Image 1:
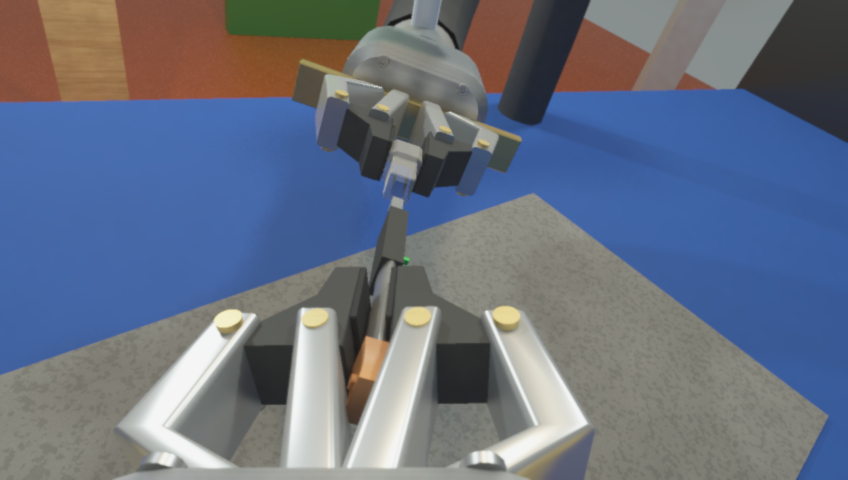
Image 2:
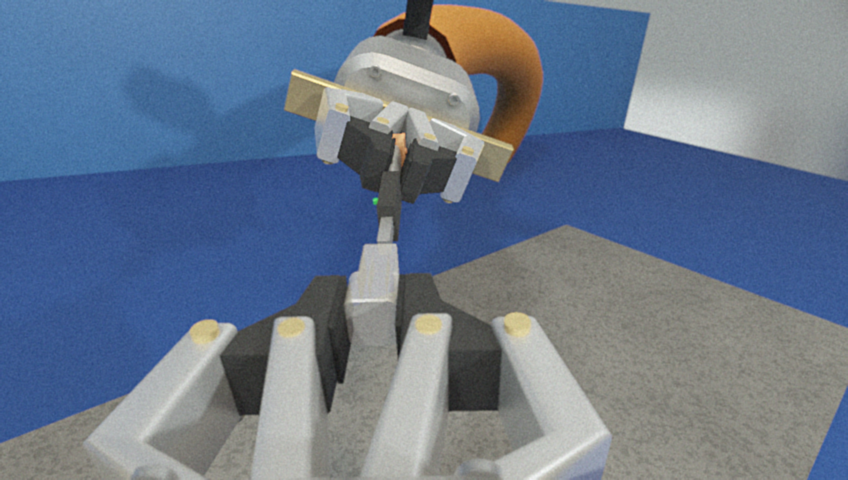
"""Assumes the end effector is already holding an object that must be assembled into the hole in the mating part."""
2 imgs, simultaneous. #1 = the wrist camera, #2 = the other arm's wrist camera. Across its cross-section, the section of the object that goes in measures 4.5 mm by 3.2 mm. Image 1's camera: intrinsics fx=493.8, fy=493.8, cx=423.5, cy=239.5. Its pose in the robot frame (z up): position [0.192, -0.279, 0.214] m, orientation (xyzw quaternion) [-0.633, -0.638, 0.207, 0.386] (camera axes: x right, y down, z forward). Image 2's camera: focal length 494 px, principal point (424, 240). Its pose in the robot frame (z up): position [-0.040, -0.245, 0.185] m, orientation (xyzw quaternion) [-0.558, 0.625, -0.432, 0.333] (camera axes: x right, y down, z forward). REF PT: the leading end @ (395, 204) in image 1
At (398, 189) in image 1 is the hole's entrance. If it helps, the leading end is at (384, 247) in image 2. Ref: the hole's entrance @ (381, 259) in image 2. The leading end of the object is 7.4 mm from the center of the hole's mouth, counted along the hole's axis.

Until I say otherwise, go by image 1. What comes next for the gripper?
Shift the object 1 mm nearer to the camera. Then slide it straight in.

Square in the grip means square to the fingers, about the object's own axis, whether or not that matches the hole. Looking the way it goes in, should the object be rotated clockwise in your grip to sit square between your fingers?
No

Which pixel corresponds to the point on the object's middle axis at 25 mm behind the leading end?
(389, 250)

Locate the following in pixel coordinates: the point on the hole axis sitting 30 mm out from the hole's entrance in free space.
(391, 241)

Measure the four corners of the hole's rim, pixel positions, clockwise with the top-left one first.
(395, 180), (407, 184), (402, 198), (390, 194)

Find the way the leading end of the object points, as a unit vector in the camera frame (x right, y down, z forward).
[0.02, -0.53, 0.85]

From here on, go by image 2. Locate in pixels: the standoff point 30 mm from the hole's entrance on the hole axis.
(389, 204)

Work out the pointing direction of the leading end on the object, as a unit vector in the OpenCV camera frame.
[0.00, 0.51, -0.86]

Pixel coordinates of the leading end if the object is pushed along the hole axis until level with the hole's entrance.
(381, 263)

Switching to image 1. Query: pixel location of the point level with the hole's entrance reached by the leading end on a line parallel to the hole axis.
(397, 192)

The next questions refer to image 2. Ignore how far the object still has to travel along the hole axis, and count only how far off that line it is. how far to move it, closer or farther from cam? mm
closer, 1 mm

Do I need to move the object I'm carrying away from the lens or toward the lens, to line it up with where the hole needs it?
I need to move it toward the lens.
